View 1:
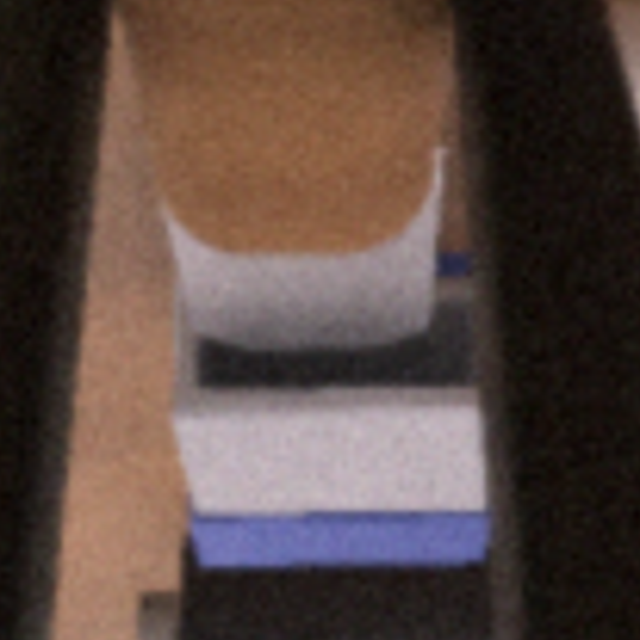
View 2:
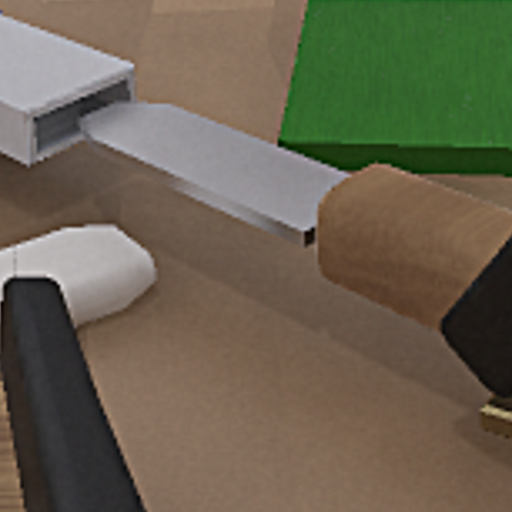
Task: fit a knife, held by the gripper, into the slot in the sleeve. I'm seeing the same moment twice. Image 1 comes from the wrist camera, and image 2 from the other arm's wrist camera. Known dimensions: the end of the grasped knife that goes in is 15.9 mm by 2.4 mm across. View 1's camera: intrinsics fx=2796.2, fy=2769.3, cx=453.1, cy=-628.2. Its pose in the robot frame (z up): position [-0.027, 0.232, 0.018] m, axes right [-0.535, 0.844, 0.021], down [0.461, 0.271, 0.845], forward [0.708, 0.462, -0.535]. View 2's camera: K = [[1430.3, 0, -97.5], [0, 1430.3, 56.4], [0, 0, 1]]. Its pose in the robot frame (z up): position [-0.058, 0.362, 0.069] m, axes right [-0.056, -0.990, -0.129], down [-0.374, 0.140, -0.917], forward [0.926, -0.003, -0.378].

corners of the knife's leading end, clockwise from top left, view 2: [77, 118], [117, 101], [118, 108], [78, 125]
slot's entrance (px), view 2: [83, 114]
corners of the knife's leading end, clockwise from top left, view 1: [252, 332], [373, 330], [373, 348], [252, 350]
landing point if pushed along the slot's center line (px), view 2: [91, 110]
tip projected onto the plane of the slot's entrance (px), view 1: [313, 345]
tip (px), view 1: [312, 340]
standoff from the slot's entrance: 0.15 cm
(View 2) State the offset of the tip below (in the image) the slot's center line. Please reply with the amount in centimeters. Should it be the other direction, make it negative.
-0.11
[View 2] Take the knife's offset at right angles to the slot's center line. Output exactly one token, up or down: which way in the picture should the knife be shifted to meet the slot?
down
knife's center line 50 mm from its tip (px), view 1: [297, 122]
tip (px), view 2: [98, 113]
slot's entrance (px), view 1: [337, 343]
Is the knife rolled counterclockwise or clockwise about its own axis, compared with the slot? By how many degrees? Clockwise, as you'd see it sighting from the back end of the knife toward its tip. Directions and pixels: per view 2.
0°
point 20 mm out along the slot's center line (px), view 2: [172, 153]
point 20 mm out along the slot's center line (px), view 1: [335, 269]
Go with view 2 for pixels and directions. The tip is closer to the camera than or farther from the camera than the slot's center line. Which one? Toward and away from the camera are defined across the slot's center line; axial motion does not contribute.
farther
